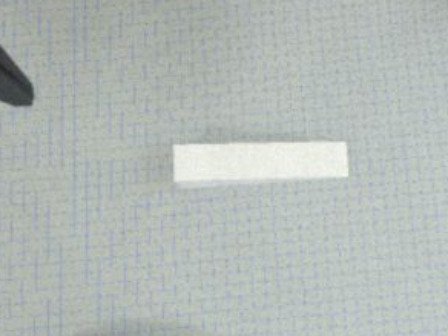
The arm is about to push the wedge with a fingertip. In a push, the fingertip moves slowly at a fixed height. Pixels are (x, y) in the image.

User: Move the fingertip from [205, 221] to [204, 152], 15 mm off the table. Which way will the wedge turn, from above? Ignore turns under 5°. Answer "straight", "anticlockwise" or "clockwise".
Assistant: clockwise
